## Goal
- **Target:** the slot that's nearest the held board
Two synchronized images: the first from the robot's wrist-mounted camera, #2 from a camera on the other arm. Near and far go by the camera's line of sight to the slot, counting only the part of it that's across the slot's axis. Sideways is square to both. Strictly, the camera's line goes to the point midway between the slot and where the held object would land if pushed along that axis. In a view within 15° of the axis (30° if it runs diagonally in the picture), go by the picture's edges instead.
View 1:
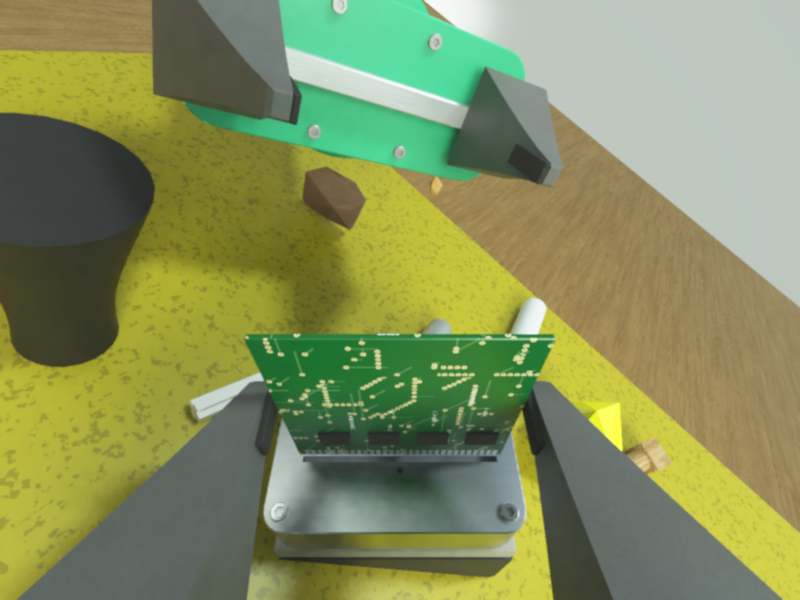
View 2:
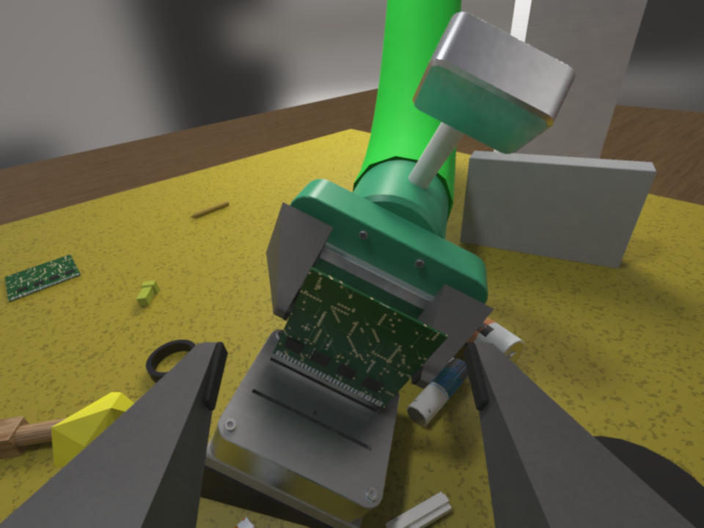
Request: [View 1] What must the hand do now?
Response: It's lined up and straight, so slide it straight in.

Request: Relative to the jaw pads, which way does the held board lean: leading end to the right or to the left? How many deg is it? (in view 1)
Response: 0°
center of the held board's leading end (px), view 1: (399, 452)
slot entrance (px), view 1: (399, 458)
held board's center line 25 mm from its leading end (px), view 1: (399, 416)
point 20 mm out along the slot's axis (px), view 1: (399, 433)
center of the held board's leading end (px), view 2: (328, 379)
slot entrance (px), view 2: (324, 385)
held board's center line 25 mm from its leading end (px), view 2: (347, 351)
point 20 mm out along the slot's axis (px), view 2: (338, 364)
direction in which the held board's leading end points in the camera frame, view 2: [-0.37, 0.70, 0.61]
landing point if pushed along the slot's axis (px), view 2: (324, 385)
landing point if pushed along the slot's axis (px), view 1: (399, 458)
